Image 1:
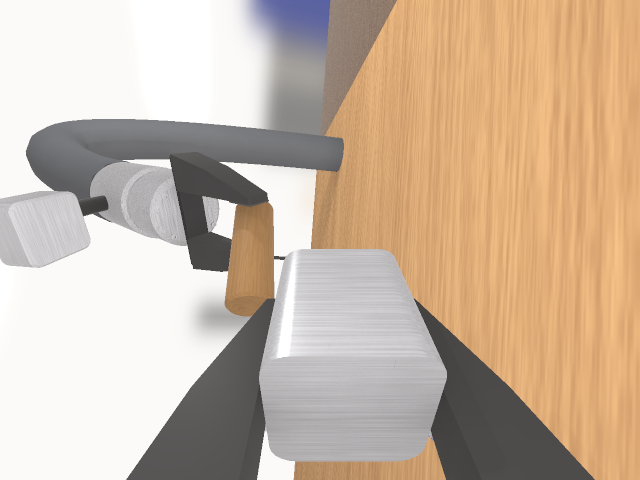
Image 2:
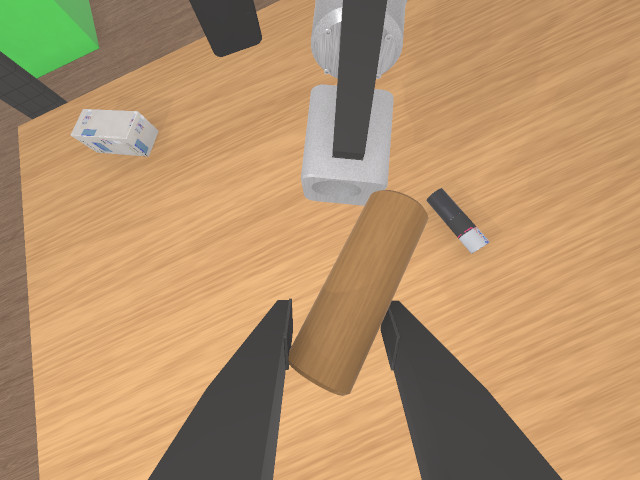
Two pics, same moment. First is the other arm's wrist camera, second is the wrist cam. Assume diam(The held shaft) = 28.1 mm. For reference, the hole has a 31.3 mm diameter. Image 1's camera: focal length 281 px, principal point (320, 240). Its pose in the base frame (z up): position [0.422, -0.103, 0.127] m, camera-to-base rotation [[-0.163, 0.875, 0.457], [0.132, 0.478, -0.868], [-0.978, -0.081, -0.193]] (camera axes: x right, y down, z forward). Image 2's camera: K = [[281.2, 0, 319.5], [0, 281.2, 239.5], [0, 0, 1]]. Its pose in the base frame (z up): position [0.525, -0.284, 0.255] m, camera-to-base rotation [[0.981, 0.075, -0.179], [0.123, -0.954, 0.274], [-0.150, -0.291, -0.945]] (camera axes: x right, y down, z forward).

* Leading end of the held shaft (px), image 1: (249, 306)
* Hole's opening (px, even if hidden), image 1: (326, 288)
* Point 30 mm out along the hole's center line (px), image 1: (325, 255)
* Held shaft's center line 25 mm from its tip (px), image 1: (251, 270)
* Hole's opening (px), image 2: (336, 189)
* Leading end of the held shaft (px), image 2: (398, 206)
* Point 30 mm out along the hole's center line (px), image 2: (331, 237)
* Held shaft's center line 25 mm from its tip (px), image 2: (376, 253)
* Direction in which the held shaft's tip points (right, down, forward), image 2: [0.47, -0.85, 0.24]
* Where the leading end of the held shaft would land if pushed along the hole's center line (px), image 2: (401, 165)
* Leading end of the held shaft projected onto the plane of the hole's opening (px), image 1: (241, 332)
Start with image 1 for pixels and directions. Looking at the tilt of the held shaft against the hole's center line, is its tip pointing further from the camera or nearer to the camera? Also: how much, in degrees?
21° further
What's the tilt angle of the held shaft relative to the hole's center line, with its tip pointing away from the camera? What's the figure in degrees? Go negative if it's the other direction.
+21
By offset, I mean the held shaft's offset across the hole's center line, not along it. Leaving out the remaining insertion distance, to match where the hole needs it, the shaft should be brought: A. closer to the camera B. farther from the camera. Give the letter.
A
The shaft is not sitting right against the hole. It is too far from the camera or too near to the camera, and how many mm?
Too far from the camera, by 36 mm.
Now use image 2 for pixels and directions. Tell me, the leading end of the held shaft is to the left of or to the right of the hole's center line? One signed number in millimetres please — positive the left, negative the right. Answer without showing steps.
-33
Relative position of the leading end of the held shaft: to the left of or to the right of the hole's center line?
Right
